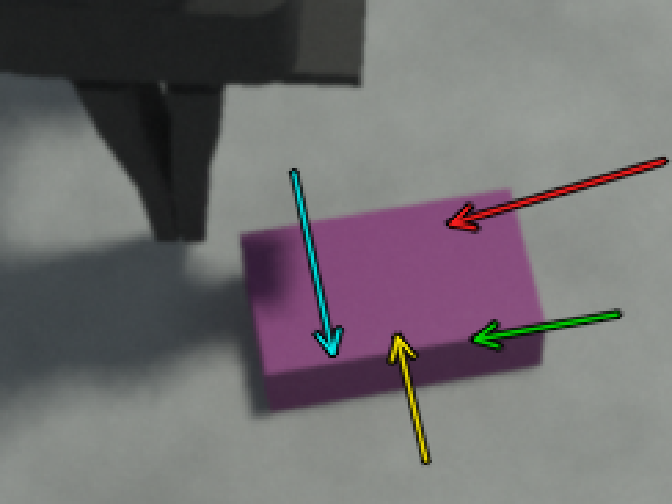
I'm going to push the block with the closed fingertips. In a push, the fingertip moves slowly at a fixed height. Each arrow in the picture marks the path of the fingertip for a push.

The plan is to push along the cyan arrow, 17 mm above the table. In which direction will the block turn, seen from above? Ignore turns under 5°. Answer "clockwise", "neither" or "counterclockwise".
counterclockwise
